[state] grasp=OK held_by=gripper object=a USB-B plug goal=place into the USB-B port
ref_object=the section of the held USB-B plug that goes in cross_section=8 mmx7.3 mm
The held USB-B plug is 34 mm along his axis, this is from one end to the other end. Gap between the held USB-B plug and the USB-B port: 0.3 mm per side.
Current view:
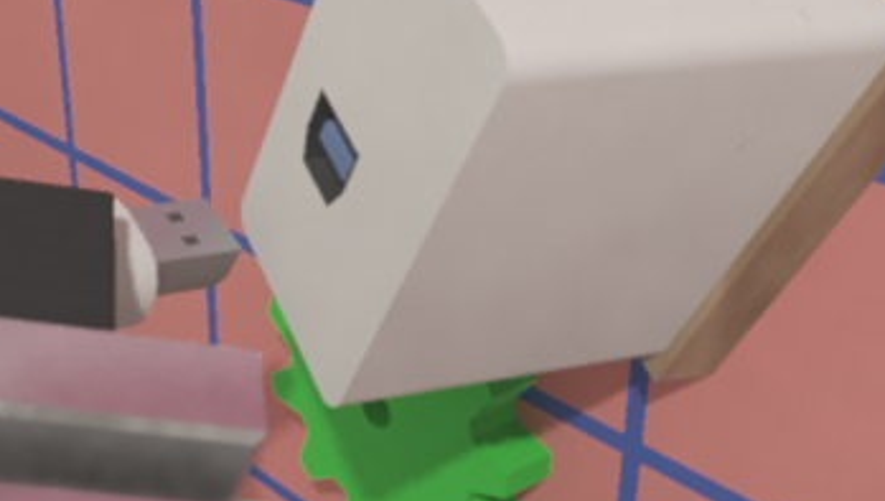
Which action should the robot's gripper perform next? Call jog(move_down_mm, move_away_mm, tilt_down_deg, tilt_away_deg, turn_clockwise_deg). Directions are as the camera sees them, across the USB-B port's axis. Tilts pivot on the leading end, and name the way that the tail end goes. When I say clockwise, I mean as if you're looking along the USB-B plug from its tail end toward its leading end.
jog(-8.3, -19.6, -1, 12, 2)
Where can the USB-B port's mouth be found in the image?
[327, 153]
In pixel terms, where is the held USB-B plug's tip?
[214, 246]
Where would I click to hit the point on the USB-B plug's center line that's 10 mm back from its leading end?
[138, 257]
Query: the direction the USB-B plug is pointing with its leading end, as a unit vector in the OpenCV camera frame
[0.85, -0.14, 0.51]
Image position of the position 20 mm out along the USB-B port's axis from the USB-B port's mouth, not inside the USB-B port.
[138, 172]
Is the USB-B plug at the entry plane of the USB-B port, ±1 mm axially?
no
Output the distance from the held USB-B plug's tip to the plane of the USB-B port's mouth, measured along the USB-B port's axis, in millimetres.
4.7
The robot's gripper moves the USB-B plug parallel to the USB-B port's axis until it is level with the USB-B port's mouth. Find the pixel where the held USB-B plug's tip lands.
[253, 241]
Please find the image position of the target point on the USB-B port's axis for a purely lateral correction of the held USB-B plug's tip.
[284, 157]
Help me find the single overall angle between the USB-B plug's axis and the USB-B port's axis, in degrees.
12
